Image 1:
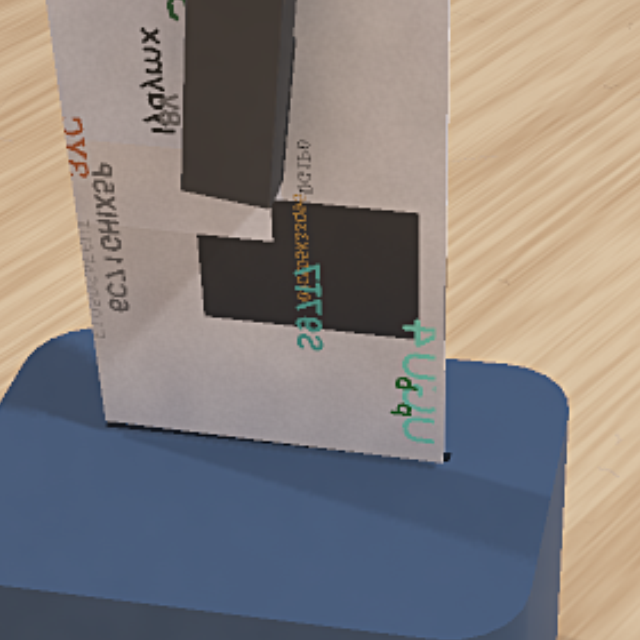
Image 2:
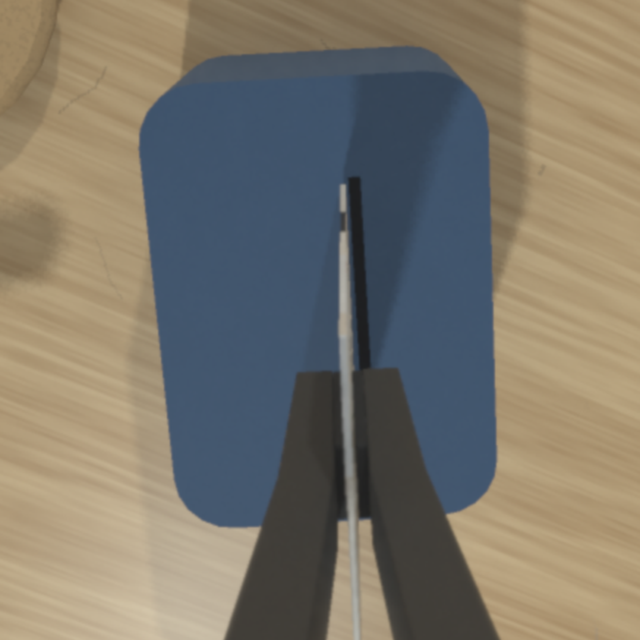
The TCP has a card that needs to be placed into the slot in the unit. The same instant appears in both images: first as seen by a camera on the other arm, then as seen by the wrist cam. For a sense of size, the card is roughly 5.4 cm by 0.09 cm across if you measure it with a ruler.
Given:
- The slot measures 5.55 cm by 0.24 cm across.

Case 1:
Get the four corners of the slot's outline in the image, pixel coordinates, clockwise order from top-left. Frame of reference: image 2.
(347, 177), (360, 176), (375, 446), (363, 446)
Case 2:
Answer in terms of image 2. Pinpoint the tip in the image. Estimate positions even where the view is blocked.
(349, 320)
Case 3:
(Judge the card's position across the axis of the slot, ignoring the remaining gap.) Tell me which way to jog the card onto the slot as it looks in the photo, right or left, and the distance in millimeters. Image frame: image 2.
Right, 2.6 millimeters
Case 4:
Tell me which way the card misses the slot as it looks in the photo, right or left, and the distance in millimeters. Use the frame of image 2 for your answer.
Left, 2.6 millimeters
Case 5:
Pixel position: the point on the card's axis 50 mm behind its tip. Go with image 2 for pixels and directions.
(350, 423)
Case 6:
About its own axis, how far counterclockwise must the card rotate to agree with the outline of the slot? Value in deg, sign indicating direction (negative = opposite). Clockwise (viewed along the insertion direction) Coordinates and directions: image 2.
1
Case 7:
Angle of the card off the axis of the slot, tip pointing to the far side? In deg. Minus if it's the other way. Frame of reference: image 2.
-1
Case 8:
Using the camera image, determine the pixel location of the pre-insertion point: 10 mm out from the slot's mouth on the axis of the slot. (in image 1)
(270, 387)
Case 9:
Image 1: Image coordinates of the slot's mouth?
(275, 439)
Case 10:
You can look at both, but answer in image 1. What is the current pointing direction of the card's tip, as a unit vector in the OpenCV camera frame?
[0.04, 0.74, 0.67]
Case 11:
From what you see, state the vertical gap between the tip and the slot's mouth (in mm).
1.8 mm
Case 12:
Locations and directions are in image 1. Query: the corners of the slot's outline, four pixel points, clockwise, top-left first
(109, 417), (451, 452), (448, 462), (104, 426)
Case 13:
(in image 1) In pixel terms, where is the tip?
(271, 440)
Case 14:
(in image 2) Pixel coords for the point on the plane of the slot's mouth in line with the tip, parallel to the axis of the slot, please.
(348, 317)
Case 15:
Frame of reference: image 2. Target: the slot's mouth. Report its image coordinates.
(362, 315)
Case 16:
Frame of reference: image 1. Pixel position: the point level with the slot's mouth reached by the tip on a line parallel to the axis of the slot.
(272, 449)
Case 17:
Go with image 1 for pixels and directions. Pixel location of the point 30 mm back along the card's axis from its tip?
(260, 276)
